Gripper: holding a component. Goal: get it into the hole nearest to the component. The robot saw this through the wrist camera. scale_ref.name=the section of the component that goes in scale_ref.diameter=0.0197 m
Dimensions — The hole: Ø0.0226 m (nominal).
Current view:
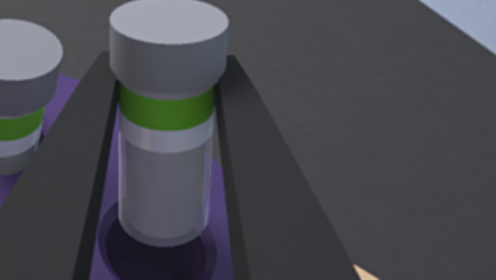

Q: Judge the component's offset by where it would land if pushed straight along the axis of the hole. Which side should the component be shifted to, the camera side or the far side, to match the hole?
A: The camera side, 2.7 mm.
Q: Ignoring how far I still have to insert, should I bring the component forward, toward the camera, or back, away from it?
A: I should bring it forward.
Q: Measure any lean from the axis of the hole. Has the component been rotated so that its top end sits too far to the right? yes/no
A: no
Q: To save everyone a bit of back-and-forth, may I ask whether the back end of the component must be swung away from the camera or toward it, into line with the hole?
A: Toward
